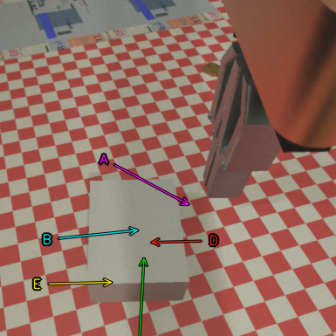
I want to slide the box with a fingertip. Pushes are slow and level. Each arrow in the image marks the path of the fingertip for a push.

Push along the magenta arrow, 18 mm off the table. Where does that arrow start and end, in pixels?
From (114, 164) to (188, 204)

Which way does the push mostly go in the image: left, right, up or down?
right

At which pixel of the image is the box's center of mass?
(134, 237)

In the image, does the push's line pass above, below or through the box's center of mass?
Above it

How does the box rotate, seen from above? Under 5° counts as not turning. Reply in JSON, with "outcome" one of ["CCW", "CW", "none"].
{"outcome": "CW"}
